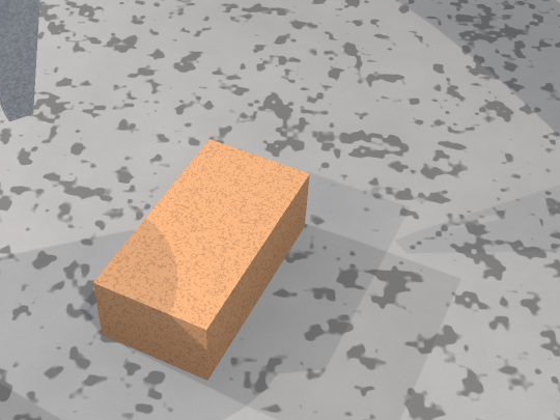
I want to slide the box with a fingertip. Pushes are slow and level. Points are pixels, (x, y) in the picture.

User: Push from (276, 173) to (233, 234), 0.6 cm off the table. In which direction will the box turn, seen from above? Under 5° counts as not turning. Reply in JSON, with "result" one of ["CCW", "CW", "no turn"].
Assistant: {"result": "no turn"}
